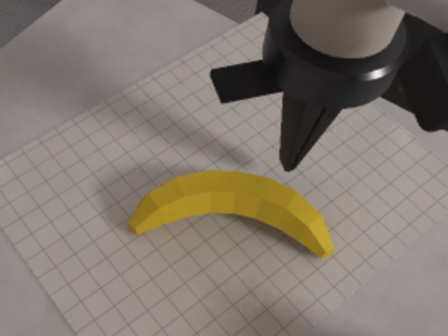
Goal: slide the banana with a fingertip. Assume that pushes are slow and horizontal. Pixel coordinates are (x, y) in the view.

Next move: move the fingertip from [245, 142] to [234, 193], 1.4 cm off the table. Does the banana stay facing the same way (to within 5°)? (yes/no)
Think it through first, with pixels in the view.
In the view, it goes mostly down.
The center of mass is at [233, 202].
The push's line passes through the center of mass.
Pushing down, through the center of mass, slides it with almost no turn.
Answer: yes
